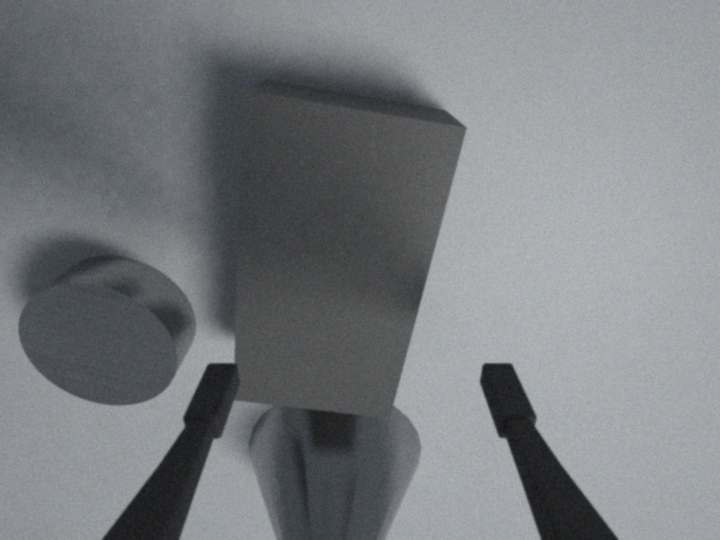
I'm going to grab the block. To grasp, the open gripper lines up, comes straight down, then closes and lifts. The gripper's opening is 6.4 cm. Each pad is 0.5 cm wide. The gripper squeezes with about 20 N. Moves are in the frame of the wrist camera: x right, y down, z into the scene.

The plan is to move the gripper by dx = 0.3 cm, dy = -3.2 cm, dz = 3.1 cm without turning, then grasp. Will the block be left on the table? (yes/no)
yes

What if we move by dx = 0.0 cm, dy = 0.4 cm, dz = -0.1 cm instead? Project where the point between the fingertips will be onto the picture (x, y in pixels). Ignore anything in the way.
[359, 389]

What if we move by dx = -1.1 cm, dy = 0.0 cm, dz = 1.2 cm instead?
[322, 362]

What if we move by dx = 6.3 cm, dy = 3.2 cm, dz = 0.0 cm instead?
[595, 492]

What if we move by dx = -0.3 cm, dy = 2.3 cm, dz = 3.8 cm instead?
[350, 413]

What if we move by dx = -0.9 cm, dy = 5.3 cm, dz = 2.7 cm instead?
[333, 514]

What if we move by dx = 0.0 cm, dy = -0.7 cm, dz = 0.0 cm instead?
[359, 344]

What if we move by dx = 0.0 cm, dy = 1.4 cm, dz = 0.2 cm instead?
[359, 422]

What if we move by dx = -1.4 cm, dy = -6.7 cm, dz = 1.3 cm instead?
[312, 136]
